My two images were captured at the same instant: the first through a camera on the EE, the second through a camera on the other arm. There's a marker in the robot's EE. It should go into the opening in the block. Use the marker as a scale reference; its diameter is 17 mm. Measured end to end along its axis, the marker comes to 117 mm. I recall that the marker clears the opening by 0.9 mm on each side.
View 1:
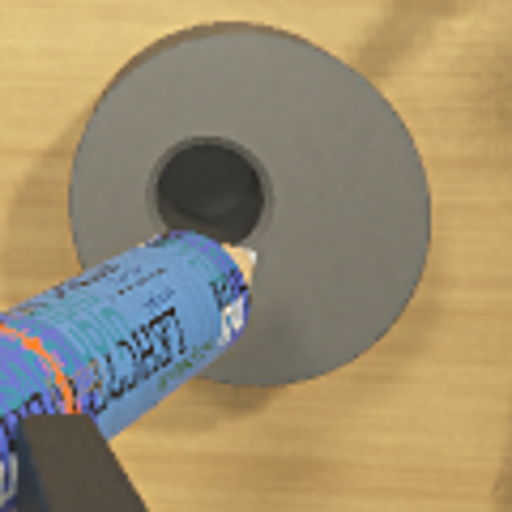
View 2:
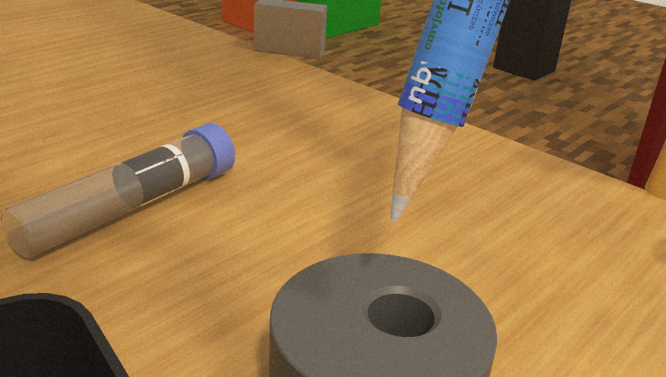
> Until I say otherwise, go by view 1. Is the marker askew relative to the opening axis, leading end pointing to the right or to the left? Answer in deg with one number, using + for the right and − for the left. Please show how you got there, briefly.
Leading end at x=250, y=255
50 mm back along its center line: x=124, y=333
If it were straight, that would be at x=278, y=353
The difference has a component of 152.5 px to the left
At about 8.62 px/mm, that's 152.5 / 8.62 = 17.7 mm
Its rear end leans asin(17.7 / 50) = 21° that way, so its leading end points to the right
Final answer: 21

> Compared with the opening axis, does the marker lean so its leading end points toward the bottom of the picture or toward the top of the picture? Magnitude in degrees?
0°

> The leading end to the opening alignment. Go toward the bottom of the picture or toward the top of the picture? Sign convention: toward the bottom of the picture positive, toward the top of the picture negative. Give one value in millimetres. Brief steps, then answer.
Leading end at x=250, y=255, opening at x=209, y=198
Gap along the axis ≈ 30.3 mm
Pushed straight in, it lands at x=239, y=216
Its miss has a component of 16.4 px toward the bottom of the picture
Scale that way ≈ 5.73 px/mm
Offset = 16.4 / 5.73 = 2.9 mm
Final answer: -2.9
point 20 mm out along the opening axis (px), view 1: x=213, y=221
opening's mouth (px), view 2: x=401, y=310
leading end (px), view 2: x=393, y=220
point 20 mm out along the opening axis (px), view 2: x=410, y=250
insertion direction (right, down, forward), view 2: [-0.06, 0.87, 0.49]
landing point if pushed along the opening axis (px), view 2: x=382, y=313

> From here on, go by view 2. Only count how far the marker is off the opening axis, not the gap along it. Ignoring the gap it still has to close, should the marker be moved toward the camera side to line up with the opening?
No

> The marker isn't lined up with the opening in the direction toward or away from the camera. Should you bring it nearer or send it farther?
Farther
